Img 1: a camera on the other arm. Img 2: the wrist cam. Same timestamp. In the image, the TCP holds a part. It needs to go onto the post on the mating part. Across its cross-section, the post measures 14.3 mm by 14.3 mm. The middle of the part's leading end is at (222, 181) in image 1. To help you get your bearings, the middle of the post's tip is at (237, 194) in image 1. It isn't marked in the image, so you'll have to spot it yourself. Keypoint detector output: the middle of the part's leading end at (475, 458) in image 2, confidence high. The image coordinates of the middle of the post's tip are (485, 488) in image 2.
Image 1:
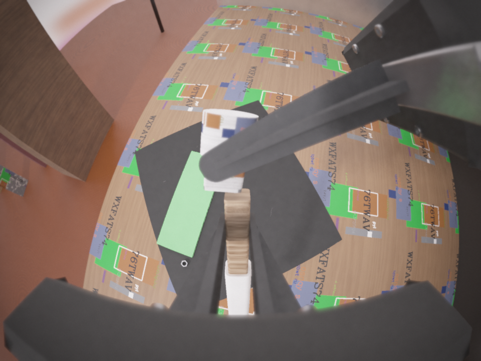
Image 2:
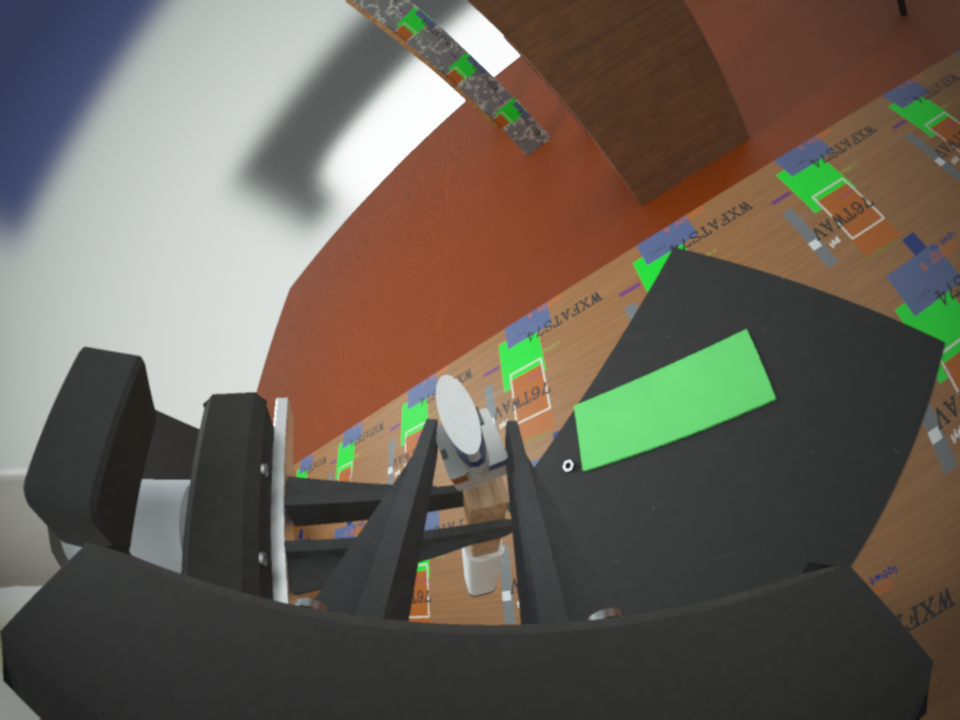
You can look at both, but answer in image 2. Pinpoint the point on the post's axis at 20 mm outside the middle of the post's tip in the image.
(486, 461)
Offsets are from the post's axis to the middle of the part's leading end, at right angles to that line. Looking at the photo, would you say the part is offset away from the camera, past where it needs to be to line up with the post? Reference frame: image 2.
Yes
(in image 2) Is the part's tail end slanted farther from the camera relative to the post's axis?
no
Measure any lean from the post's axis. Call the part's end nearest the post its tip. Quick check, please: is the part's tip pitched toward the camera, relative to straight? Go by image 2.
No
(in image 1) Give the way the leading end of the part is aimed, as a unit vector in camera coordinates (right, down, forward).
[-0.15, 0.81, 0.57]
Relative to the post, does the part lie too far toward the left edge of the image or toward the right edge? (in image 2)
It lies too far toward the left edge.
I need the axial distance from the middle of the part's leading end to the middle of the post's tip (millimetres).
9.1
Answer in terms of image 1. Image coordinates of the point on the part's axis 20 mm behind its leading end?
(226, 147)
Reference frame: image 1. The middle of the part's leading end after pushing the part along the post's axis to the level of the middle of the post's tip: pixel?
(223, 195)
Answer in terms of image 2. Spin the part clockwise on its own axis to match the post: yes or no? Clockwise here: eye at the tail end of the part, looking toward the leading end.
yes
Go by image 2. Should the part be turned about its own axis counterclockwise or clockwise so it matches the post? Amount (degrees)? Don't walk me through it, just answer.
5° clockwise
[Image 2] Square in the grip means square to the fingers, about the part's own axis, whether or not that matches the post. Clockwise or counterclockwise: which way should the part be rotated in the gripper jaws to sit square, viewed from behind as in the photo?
Clockwise
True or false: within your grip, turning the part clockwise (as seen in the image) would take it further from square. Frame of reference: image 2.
False
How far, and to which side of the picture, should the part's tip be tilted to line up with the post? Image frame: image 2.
7° to the left
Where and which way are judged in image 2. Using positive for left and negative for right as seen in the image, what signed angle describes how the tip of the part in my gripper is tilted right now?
-7°
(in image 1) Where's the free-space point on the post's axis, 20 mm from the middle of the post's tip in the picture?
(237, 160)
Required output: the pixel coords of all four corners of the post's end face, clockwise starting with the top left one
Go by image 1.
(225, 188), (249, 188), (250, 200), (223, 200)
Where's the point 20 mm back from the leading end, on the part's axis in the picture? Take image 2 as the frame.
(467, 437)
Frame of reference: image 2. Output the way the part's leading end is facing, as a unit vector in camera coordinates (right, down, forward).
[0.12, 0.55, 0.83]
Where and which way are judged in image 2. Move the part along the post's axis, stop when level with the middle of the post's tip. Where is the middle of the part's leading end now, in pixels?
(475, 471)
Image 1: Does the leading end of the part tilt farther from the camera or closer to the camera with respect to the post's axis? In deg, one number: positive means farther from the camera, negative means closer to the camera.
10
